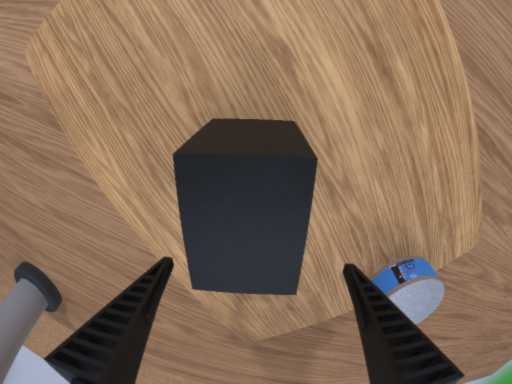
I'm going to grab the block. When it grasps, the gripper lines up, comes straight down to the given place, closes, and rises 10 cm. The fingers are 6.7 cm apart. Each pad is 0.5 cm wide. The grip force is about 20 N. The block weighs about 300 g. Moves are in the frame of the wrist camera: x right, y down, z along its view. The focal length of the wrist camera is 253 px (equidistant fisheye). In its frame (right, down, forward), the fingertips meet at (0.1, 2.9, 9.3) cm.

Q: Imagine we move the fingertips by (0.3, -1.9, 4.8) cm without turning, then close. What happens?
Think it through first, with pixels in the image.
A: Open fingertips: (204, 207) and (322, 211)
Their height above the table: 4.8 cm
Way in: a finger hits the block at (188, 245).
Answer: A finger hits the block on the way in.
